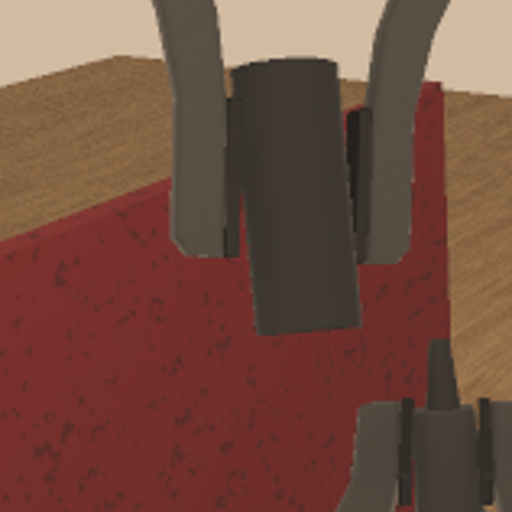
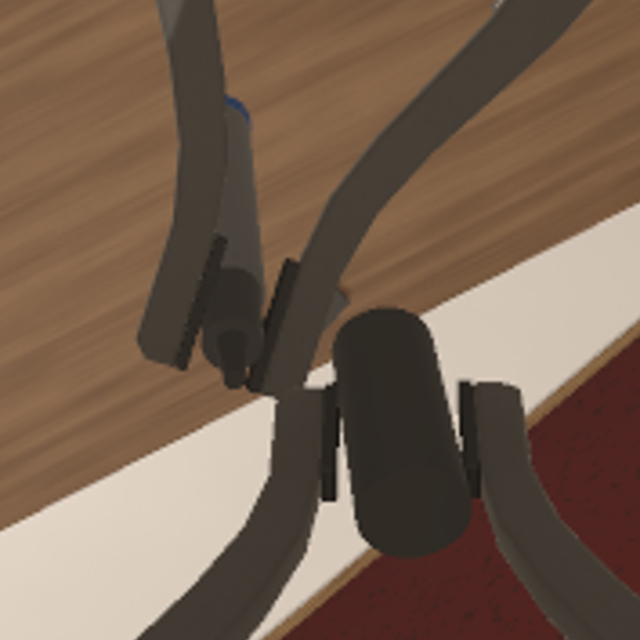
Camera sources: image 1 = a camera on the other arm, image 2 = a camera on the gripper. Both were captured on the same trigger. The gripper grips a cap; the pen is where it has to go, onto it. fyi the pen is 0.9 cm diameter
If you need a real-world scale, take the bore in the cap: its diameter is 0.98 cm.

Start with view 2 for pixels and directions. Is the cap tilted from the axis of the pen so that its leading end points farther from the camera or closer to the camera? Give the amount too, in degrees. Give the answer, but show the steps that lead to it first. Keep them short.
If it were straight, the cap would be seen about 31° from end-on
It's seen about 35° from end-on
Its back end leans 35 - 31 = 4° farther from the camera, so its leading end points closer to the camera
Answer: Closer, 4°
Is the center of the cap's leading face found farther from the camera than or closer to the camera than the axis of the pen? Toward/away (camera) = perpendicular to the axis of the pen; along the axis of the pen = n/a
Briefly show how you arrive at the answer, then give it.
View 2: leading end at [382, 349], pen at [234, 380]
View 1: leading end at [309, 331], pen at [439, 339]
Let g be the gap along the axis, d the offset away from view 2's camera, and s the offset to the right in view 2
s ≈ 18.9 mm
In view 2 it looks -2.9 mm out along the axis: 0.52 g + 0.85 d - 0.08 s = -2.9
In view 1 it looks 1.9 mm out along the axis: 1.0 g + 0.07 d - 0.04 s = 1.9
Solving: g = 2.9 mm, d = -3.4 mm
Answer: Closer
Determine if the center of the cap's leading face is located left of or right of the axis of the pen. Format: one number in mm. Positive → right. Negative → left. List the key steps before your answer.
Leading end at [382, 349], pen at [234, 380]
Gap along the axis ≈ 2.8 mm
Pushed straight on, it lands at [380, 337]
Its miss has a component of 150.2 px right
Scale that way ≈ 7.96 px/mm
Offset = 150.2 / 7.96 = 18.9 mm
Answer: 18.9
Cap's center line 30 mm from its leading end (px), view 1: [285, 78]
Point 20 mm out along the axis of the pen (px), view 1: [429, 180]
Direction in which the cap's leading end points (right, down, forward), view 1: [0.09, 0.99, 0.06]
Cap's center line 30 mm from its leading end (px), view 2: [412, 507]
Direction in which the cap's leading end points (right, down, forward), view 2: [-0.11, -0.60, 0.80]
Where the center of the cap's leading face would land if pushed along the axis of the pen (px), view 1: [311, 355]
